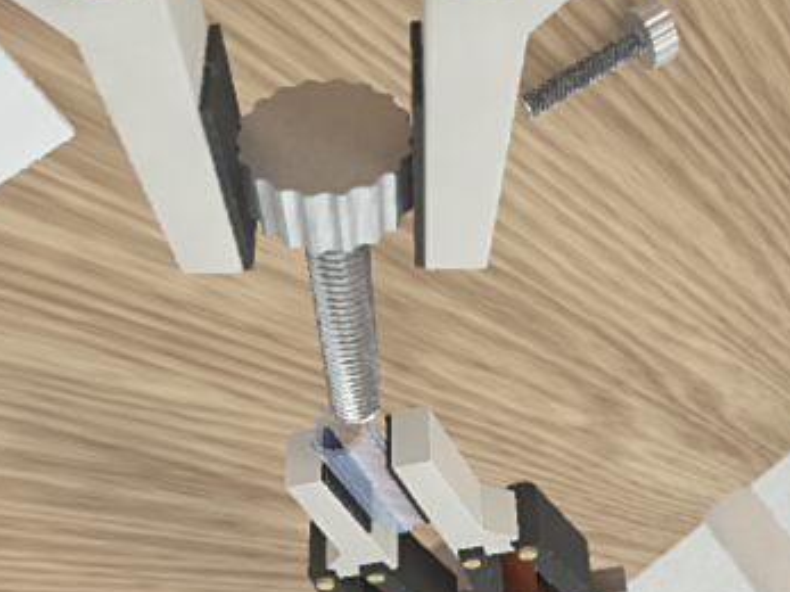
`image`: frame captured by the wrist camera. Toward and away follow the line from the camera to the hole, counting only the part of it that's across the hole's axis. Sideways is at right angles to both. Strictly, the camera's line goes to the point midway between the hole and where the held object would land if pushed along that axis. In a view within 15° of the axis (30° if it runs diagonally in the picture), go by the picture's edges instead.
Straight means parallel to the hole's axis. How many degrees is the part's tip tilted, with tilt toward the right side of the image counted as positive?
-16°

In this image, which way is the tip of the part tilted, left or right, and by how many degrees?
Left, 16 degrees

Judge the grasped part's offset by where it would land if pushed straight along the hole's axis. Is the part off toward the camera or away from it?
toward

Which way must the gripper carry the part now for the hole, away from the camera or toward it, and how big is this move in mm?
Away from the camera, 14.8 mm.
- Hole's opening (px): (338, 428)
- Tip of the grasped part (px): (355, 403)
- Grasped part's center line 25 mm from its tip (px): (345, 314)
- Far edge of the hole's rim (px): (327, 412)
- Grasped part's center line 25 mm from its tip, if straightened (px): (300, 324)
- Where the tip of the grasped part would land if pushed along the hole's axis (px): (392, 457)
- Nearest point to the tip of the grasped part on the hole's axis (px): (297, 374)
